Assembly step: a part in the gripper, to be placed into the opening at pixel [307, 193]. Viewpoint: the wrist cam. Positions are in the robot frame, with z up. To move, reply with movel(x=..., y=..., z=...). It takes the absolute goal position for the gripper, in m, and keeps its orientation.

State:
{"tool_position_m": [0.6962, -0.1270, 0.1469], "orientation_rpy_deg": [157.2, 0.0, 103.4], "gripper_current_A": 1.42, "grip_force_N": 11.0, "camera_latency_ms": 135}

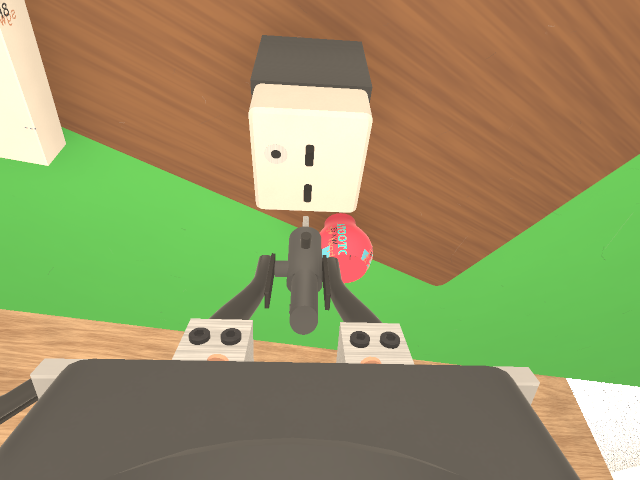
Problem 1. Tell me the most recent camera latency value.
135 ms

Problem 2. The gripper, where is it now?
[0.6962, -0.1270, 0.1469]

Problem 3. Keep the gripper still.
movel(x=0.6962, y=-0.1270, z=0.1469)

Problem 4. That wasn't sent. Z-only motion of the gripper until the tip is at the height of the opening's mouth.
movel(x=0.6962, y=-0.1270, z=0.1361)
